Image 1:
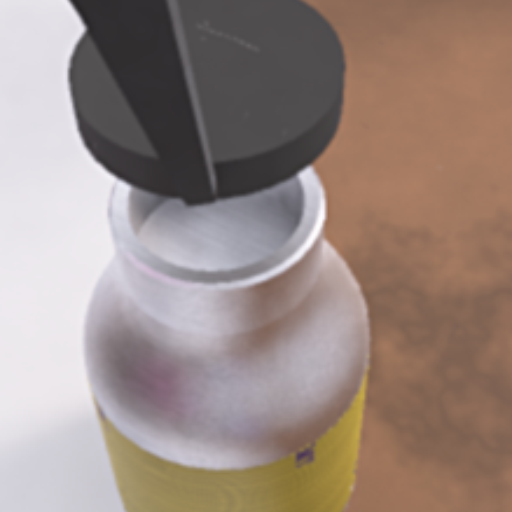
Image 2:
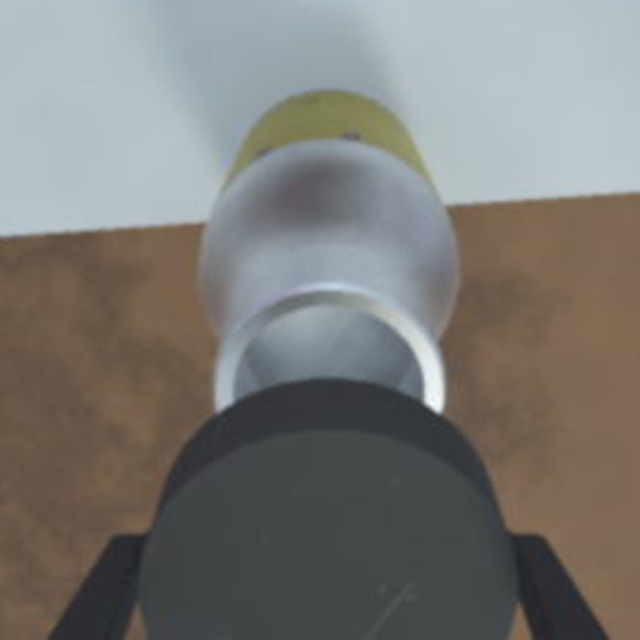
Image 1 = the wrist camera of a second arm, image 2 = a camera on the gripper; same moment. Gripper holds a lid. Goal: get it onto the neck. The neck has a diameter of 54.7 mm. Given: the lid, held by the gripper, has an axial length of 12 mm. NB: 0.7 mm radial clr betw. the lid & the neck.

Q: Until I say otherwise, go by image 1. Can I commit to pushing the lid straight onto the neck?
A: Yes. It's lined up and straight, so guide it straight on.
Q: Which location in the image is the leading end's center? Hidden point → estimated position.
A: (208,102)
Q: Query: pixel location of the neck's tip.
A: (215,200)
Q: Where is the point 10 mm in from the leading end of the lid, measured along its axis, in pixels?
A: (206,68)
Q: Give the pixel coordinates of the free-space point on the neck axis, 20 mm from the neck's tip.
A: (211,143)
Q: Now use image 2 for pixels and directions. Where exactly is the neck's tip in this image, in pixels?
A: (329,394)
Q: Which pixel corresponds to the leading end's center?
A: (328,528)
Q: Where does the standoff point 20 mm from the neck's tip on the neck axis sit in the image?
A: (329,465)
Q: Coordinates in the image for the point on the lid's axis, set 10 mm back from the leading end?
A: (328,585)
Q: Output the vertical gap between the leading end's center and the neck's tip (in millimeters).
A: 34
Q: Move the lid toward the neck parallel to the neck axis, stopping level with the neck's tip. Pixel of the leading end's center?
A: (328,394)
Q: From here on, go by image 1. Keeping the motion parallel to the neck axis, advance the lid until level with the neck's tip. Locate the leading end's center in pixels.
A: (216,200)
